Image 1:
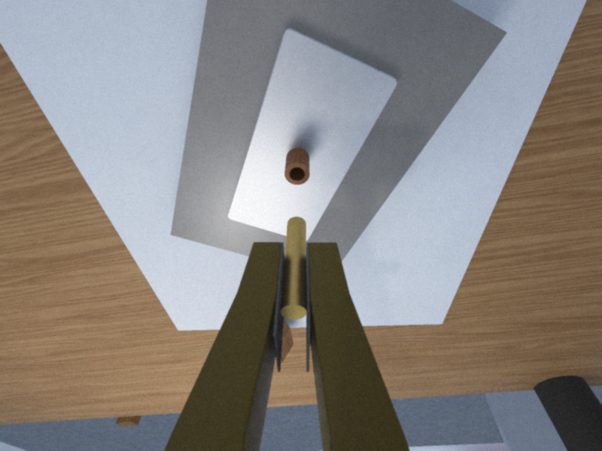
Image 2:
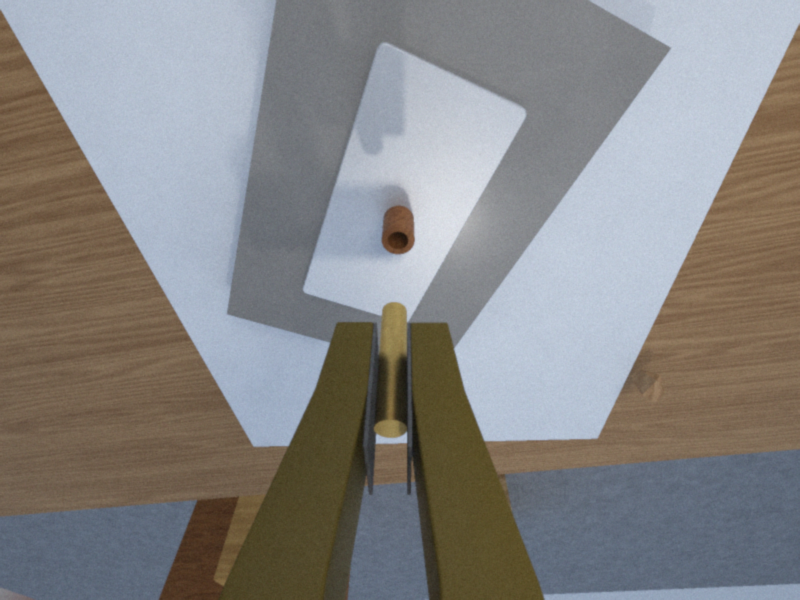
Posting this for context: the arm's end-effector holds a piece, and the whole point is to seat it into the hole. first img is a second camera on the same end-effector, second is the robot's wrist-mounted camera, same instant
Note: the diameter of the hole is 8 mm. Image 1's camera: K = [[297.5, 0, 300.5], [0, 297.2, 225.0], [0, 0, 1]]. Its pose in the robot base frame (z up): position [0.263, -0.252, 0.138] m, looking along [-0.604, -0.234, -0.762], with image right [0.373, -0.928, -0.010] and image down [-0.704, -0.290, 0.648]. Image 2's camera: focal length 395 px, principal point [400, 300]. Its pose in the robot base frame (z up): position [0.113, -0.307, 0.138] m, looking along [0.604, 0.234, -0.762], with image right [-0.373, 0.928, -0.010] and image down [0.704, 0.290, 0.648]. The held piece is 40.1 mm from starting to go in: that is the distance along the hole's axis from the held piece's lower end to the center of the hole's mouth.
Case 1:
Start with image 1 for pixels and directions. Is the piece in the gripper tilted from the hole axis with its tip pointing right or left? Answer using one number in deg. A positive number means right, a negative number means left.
0
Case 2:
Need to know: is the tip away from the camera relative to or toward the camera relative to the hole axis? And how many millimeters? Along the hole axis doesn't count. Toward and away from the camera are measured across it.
toward, 0.8 mm
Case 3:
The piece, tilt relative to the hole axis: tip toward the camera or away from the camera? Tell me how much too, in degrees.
0°
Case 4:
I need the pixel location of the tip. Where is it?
[296, 223]
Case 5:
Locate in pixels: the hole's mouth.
[297, 174]
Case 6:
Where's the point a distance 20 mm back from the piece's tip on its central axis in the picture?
[295, 260]
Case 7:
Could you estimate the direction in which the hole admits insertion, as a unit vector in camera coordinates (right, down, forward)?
[0.01, -0.65, 0.76]
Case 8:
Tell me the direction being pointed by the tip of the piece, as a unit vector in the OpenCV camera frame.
[0.01, -0.65, 0.76]
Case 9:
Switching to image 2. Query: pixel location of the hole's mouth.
[398, 240]
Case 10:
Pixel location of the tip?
[394, 311]
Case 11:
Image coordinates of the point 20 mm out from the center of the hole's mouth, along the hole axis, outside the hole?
[397, 271]
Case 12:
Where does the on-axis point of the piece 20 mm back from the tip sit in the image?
[392, 360]
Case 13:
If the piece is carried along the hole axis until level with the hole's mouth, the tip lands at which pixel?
[396, 242]
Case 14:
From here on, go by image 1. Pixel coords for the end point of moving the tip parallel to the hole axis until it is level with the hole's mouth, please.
[298, 172]
